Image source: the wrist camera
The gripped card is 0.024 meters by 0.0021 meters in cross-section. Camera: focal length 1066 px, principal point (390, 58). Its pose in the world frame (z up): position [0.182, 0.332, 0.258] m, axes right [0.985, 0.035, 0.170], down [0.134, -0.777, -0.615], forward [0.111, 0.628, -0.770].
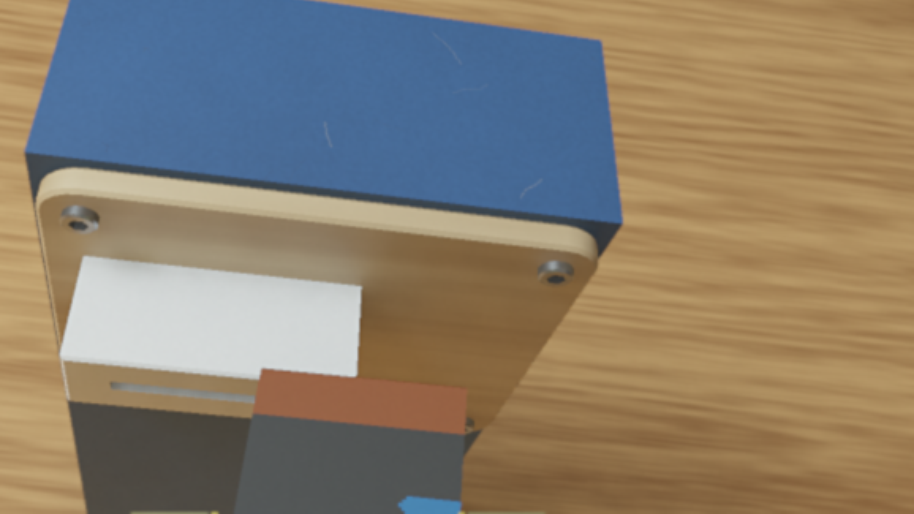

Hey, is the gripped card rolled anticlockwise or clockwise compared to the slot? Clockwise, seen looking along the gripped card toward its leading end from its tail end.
anticlockwise
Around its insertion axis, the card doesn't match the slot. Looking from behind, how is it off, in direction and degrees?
Counter-clockwise by 10°
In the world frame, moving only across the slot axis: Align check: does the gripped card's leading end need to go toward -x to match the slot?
yes
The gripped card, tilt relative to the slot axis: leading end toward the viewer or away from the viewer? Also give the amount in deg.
0°
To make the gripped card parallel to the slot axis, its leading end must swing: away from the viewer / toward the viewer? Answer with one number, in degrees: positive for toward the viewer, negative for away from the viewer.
0
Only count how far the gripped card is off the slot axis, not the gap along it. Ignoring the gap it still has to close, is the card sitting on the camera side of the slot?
Yes
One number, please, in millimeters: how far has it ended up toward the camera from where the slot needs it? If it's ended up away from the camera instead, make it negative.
+15 mm
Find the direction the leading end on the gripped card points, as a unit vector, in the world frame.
[0.07, 1.00, 0.00]
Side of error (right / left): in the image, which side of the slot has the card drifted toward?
Right
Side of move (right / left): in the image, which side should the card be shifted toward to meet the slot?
Left
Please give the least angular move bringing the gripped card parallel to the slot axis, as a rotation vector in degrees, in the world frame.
[0, 0, 4]
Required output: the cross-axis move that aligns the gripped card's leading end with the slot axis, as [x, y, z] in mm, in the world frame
[-17.9, 0.0, -16.1]
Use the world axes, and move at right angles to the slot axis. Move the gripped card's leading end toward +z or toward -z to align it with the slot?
-z
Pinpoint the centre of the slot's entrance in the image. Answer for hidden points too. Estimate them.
(207, 394)
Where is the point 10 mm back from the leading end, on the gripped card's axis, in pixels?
(353, 467)
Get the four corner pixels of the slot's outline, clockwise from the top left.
(110, 381), (303, 400), (301, 407), (110, 389)
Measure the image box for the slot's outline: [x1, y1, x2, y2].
[110, 381, 303, 407]
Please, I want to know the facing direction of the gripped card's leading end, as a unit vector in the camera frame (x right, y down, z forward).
[0.10, -0.77, 0.63]
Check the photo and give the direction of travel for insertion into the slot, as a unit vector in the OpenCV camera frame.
[0.03, -0.78, 0.63]
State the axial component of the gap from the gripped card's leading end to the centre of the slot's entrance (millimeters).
3 mm
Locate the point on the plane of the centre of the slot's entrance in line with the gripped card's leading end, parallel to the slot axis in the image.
(364, 358)
